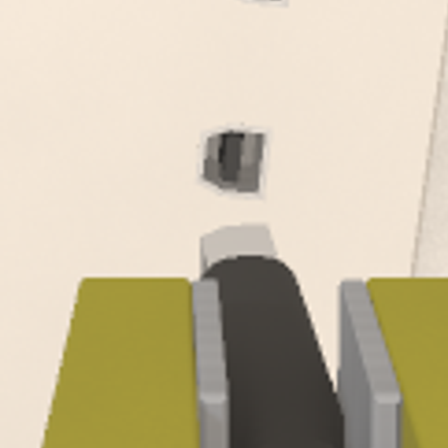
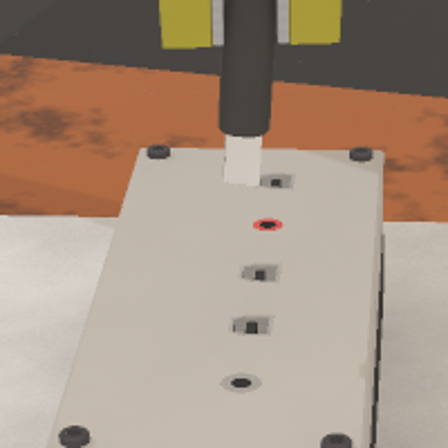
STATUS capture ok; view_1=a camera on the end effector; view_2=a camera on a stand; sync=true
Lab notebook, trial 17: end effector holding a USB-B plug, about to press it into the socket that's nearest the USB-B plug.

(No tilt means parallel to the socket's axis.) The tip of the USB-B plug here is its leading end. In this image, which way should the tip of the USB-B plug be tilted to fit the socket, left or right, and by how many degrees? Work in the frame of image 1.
Right, 3 degrees
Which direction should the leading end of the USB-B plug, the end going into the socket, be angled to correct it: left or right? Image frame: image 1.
right
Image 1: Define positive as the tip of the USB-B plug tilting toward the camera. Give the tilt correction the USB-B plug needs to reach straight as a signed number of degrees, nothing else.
-4
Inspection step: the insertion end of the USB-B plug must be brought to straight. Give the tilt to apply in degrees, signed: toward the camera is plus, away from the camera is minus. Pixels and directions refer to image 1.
-4°
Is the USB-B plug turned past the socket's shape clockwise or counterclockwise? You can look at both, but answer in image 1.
counterclockwise
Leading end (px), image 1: [233, 258]
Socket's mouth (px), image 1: [233, 160]
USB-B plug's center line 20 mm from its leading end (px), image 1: [256, 346]
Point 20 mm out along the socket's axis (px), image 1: [241, 213]
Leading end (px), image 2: [240, 177]
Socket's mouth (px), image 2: [251, 325]
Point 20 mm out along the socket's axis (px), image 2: [249, 240]
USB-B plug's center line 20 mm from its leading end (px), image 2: [245, 89]
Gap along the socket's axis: 35 mm
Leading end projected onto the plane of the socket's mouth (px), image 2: [243, 325]
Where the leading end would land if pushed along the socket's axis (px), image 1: [220, 159]
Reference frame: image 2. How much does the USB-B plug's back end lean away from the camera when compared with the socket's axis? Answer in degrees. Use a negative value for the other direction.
-3
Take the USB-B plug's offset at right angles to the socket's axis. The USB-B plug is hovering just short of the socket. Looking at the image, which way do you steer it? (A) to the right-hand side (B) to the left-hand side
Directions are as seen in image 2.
A
